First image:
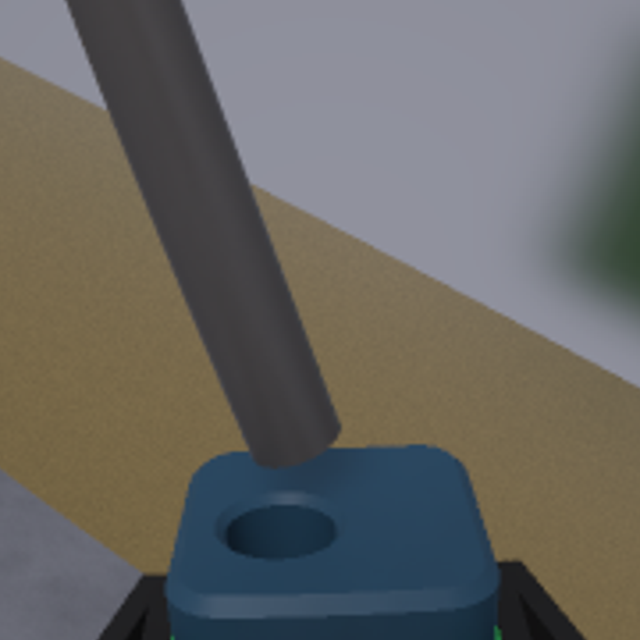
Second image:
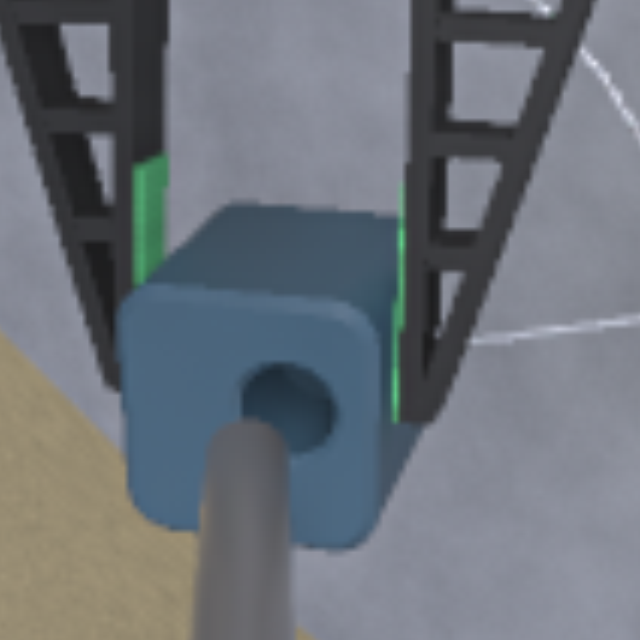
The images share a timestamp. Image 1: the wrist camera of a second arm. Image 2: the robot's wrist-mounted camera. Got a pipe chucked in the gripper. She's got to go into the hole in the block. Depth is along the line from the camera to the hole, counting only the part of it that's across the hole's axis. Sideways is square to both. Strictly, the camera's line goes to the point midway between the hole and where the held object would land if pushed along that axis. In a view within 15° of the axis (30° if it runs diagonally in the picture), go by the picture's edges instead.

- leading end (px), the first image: (296, 440)
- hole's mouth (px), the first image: (280, 523)
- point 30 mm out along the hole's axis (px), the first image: (264, 258)
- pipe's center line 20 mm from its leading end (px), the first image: (229, 275)
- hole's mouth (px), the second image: (285, 414)
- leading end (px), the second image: (247, 458)
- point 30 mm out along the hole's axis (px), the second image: (208, 527)
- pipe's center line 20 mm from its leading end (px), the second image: (245, 528)
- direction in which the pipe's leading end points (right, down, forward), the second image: [-0.02, -0.41, 0.91]
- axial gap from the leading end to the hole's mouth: 9.2 mm
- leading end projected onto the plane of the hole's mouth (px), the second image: (268, 426)
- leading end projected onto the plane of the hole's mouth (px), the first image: (299, 514)
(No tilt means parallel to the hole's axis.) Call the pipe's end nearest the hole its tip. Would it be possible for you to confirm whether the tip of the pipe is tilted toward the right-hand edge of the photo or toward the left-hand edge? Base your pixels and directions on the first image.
It is tilted toward the right-hand edge.
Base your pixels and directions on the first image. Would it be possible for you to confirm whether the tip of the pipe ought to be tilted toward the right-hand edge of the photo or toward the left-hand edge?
It ought to be tilted toward the left-hand edge.
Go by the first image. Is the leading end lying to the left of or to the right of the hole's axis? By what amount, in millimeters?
2.2 mm right
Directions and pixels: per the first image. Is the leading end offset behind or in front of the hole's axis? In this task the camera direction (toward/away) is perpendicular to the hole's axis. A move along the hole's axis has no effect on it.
behind
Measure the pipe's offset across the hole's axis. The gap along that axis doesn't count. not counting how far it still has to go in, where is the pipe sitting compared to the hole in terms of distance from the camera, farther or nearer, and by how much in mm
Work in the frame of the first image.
farther, 1.9 mm
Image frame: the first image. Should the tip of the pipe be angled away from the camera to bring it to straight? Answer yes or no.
no
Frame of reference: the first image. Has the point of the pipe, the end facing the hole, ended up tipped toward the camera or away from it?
Away from it
